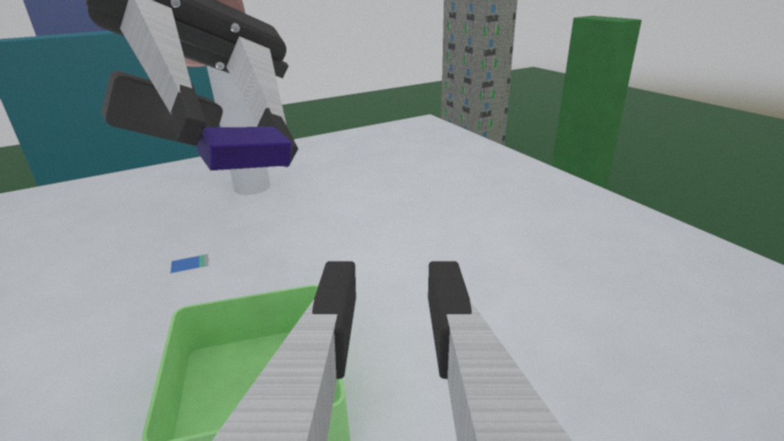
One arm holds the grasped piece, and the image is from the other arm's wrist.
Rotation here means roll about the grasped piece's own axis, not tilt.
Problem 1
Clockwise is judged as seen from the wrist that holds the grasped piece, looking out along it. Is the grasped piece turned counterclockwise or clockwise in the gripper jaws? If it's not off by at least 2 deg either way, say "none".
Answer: Clockwise
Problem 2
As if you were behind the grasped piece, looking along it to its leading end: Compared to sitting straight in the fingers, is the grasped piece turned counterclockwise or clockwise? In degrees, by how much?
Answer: 17 deg clockwise
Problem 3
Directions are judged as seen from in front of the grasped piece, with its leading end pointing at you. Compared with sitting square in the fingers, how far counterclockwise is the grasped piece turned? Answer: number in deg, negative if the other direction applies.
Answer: +17
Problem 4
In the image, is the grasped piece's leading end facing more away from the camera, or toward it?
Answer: Toward
